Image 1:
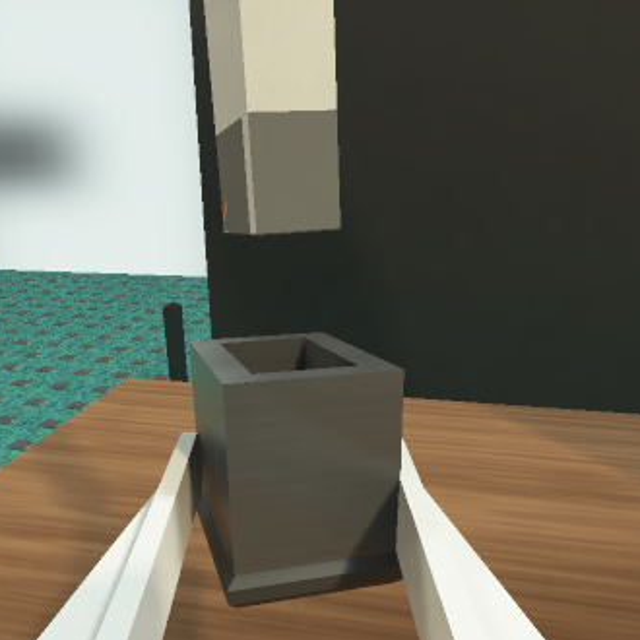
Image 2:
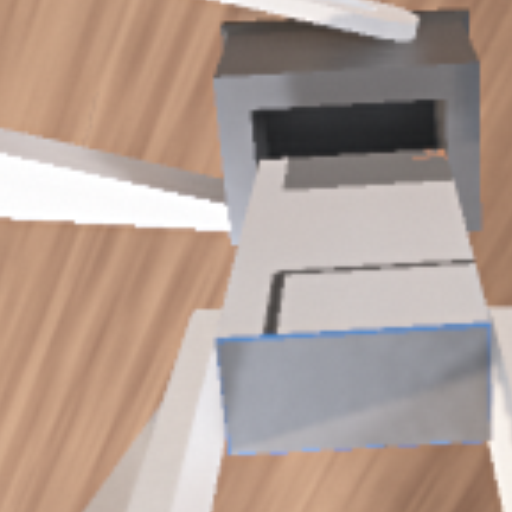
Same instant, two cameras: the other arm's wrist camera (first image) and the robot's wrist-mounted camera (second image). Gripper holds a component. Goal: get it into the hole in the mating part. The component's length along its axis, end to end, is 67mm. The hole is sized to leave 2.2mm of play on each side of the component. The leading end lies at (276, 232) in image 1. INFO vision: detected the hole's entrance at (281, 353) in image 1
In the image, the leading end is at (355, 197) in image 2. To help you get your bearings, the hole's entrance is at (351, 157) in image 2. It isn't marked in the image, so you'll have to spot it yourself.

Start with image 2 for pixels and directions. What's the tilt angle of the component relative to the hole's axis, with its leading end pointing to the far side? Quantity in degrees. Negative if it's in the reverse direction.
2

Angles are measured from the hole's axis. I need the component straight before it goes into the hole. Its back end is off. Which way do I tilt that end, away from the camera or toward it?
Away from the camera.
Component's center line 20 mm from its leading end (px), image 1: (268, 100)
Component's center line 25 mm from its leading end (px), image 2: (355, 253)
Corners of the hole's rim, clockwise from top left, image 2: (250, 109), (446, 98), (448, 202), (260, 212)
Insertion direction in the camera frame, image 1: [0.03, 0.94, 0.34]

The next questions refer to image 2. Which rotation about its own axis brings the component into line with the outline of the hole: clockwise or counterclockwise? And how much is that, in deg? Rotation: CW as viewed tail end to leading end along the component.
Clockwise, 1°
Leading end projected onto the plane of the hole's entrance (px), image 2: (353, 155)

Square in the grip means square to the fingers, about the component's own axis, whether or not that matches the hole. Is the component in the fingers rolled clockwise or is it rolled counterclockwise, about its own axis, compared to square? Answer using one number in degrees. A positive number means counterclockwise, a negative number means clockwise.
3

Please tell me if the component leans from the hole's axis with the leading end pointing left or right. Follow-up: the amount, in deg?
Right, 1°
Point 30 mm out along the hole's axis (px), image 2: (353, 220)
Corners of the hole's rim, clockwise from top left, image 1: (219, 343), (304, 337), (358, 365), (251, 374)
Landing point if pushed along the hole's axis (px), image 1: (280, 353)
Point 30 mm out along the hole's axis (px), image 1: (276, 173)
